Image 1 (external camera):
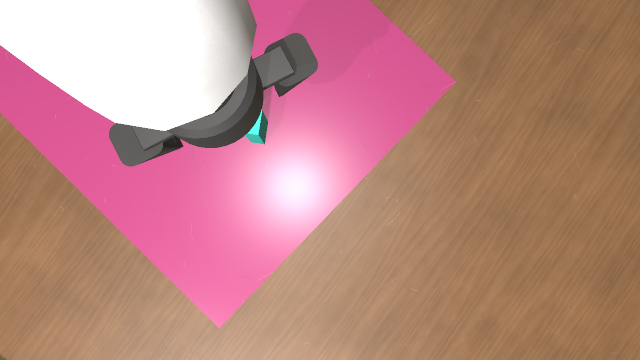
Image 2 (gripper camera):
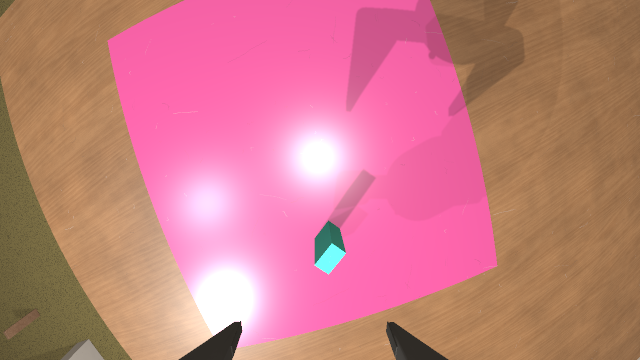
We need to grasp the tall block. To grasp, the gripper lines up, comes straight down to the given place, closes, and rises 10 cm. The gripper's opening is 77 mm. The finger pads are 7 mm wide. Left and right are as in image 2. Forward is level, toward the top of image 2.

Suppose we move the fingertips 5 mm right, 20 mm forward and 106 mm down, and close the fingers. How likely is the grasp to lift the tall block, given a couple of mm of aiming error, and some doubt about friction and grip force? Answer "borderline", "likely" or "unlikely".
unlikely

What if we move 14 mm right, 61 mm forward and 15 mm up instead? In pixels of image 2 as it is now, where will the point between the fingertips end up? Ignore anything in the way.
(346, 226)

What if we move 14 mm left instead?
(288, 328)

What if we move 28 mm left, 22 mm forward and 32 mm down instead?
(267, 266)

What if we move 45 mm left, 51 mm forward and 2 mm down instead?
(220, 235)
